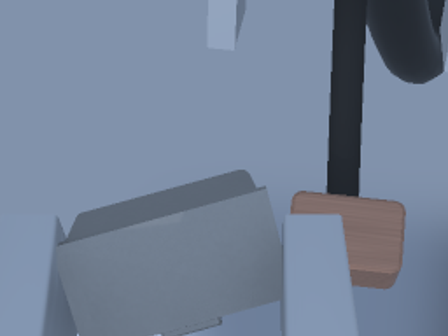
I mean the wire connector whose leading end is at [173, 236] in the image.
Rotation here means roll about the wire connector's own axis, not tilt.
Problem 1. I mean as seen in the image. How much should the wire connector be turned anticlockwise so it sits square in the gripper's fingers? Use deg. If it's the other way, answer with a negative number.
-15
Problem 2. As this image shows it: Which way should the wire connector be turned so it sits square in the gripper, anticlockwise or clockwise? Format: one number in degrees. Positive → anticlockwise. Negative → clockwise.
-15
